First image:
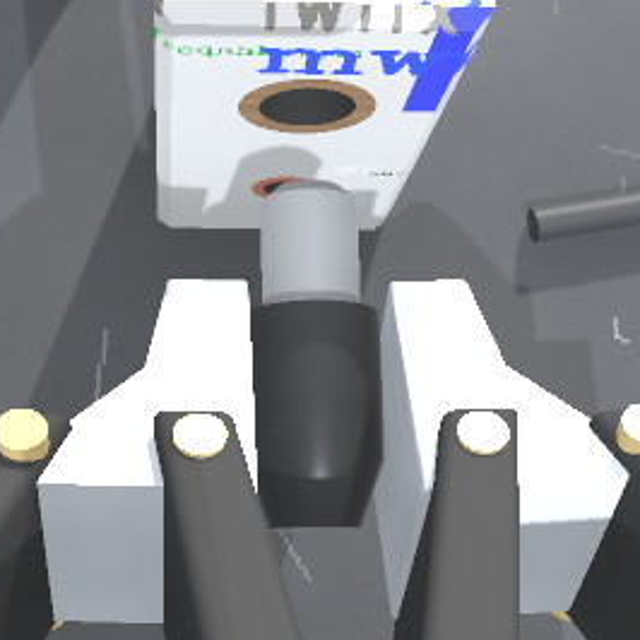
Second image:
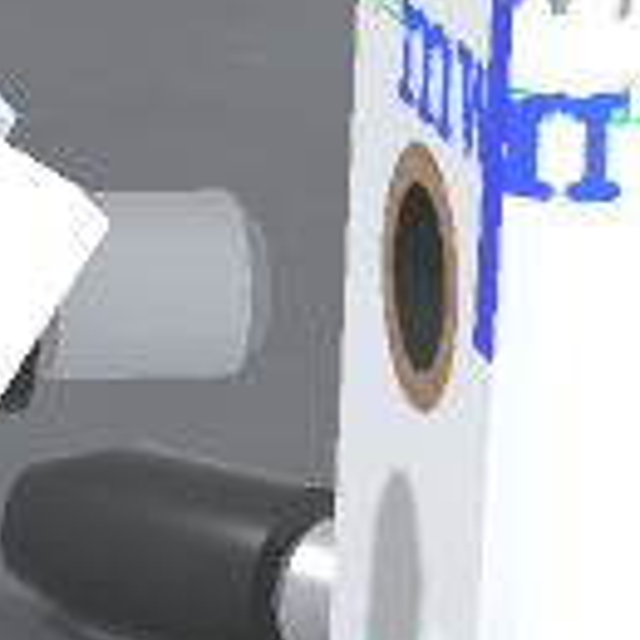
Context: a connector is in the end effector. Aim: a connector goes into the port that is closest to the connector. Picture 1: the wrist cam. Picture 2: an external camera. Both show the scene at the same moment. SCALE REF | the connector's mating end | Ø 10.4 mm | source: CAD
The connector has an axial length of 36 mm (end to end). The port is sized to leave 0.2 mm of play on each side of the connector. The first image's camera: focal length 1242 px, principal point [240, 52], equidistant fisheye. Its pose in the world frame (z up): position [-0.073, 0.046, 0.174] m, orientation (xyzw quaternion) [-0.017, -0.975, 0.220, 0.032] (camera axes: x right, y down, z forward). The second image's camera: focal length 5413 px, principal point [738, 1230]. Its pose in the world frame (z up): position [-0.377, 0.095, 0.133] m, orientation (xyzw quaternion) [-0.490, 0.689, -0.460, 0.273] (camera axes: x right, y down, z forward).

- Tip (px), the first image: [308, 190]
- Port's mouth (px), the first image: [307, 107]
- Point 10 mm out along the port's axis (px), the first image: [309, 192]
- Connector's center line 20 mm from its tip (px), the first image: [312, 372]
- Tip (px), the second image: [254, 282]
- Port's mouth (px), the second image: [419, 277]
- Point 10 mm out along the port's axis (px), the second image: [250, 281]
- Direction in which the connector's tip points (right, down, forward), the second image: [0.94, -0.08, 0.33]
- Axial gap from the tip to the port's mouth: 9.8 mm
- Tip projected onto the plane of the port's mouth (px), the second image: [419, 278]
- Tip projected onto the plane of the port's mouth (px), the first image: [306, 107]
